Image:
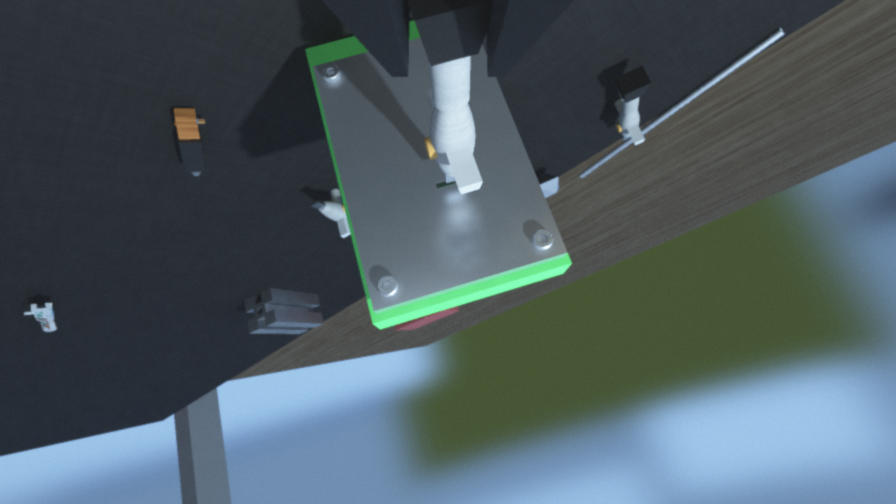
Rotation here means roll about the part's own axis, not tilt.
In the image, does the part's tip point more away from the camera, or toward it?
away

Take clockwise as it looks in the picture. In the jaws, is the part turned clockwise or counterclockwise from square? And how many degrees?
counterclockwise, 17 degrees
